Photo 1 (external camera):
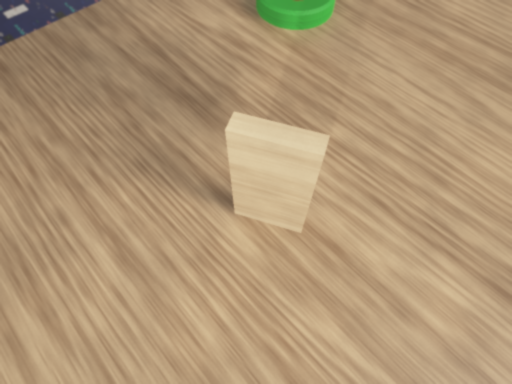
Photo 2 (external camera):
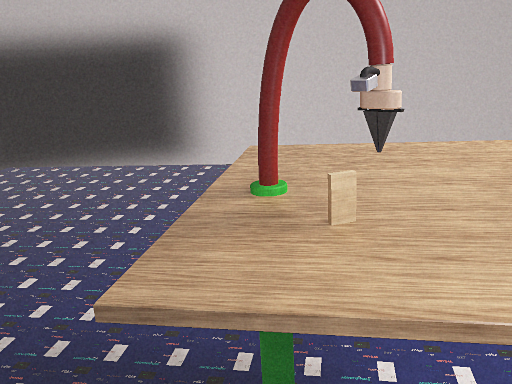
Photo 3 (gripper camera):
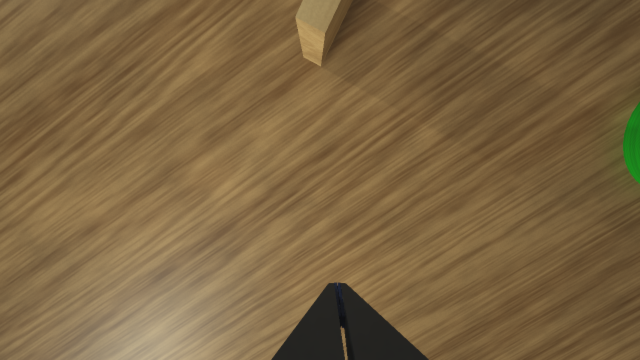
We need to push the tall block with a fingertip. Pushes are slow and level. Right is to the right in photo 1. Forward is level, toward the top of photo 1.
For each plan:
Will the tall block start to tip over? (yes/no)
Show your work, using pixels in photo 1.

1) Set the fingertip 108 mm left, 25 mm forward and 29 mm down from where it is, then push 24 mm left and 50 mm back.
Center of mass: (272, 182)
Path: (308, 93) to (272, 159)
The push is 83 mm up, and the edge of the base is 7 mm past the center of mass.
Tipping takes table friction over about 0.1, and most tables have more.
Answer: yes
